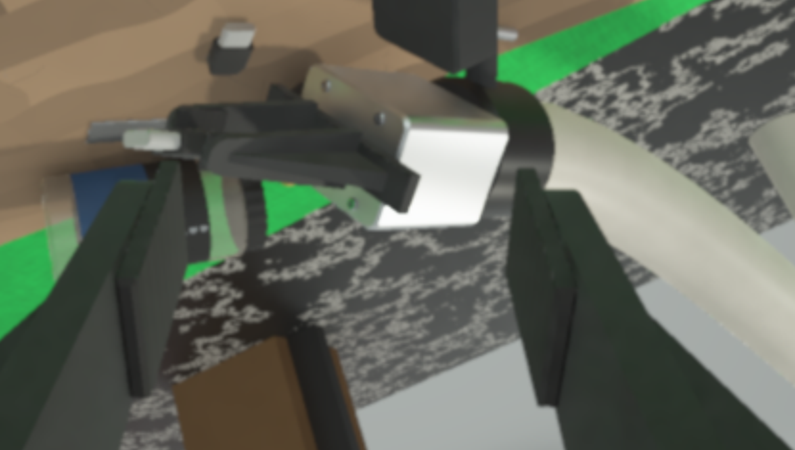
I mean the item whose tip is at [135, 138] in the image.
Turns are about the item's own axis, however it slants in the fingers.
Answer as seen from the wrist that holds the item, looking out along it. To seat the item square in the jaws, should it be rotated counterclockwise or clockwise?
counterclockwise
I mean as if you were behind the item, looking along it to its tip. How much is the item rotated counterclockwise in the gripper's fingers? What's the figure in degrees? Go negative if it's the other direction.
-26
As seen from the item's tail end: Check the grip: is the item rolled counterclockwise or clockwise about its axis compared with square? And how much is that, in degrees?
clockwise, 26°
